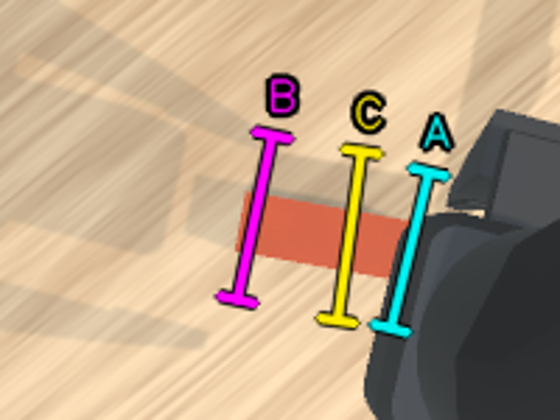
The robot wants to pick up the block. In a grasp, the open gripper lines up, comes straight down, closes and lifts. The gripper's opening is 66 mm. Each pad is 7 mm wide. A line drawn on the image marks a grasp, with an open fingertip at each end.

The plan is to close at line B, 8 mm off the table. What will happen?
It's held firmly, and lifts cleanly.
